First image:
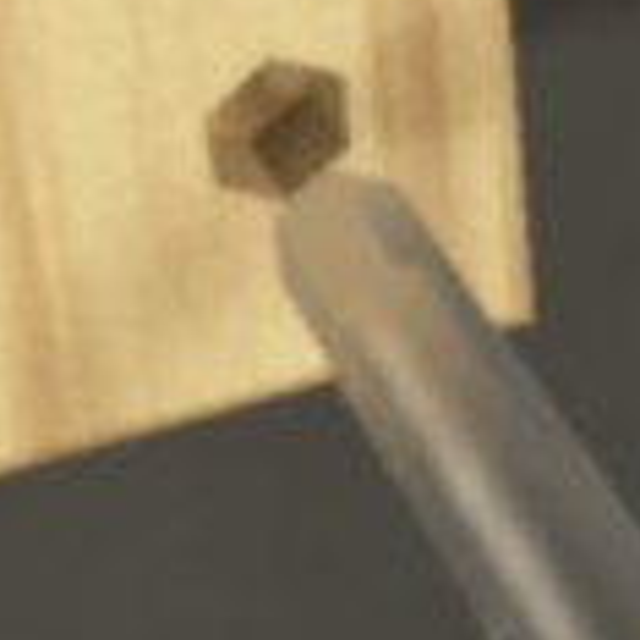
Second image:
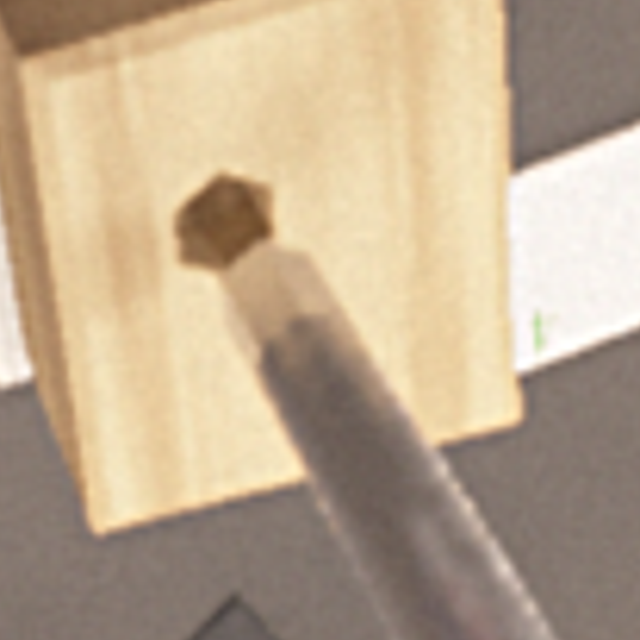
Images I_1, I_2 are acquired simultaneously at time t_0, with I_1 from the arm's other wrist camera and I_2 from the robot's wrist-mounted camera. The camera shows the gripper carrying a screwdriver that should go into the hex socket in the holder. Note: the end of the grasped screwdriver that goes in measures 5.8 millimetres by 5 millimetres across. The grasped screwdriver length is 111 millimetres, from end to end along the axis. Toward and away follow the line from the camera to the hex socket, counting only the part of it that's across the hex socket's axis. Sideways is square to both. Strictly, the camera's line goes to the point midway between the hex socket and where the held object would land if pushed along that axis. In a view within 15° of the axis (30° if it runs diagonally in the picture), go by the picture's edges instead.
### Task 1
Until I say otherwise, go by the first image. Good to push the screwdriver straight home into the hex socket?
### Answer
Yes. It's lined up and straight, so guide it straight in.
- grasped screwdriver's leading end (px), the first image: (335, 230)
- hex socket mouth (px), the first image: (279, 133)
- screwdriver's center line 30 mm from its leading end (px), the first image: (568, 590)
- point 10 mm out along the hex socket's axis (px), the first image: (342, 230)
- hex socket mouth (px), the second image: (225, 225)
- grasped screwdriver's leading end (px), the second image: (264, 286)
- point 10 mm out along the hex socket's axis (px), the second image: (266, 296)
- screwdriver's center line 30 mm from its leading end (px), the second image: (419, 550)
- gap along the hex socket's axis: 9 mm
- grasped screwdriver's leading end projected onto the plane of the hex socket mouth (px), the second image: (226, 221)
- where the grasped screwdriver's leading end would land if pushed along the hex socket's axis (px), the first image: (277, 140)
